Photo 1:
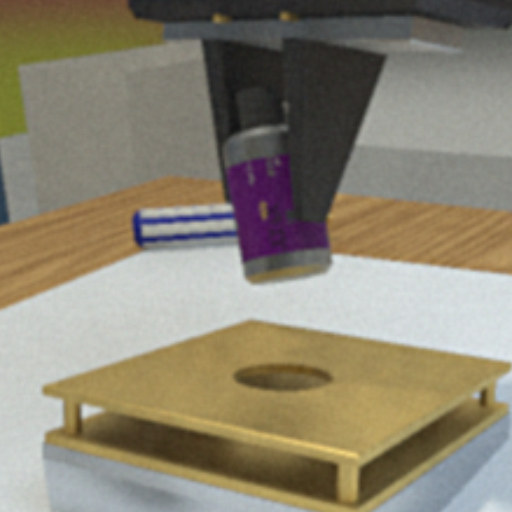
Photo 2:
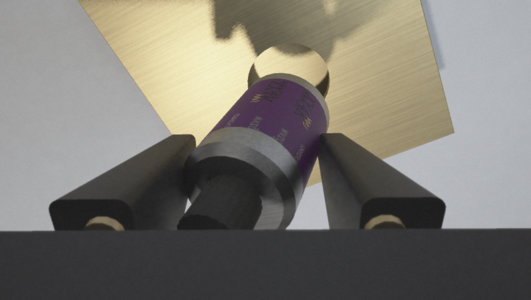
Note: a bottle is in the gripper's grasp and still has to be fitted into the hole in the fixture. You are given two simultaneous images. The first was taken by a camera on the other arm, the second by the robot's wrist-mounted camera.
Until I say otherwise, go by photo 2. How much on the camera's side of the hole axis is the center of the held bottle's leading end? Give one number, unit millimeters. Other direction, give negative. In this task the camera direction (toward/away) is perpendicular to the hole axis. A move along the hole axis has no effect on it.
3.0
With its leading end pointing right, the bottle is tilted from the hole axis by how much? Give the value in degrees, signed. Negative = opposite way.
18
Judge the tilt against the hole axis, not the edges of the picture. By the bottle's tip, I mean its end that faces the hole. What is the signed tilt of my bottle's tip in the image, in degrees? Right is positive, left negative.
18°
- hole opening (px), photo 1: (283, 376)
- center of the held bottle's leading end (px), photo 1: (289, 278)
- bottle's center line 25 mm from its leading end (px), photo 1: (275, 190)
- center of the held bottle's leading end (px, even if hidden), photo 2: (286, 112)
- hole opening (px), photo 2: (288, 83)
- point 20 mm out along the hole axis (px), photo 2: (291, 108)
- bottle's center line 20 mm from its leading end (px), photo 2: (264, 148)
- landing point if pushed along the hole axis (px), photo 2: (283, 76)
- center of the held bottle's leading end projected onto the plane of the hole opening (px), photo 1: (287, 374)
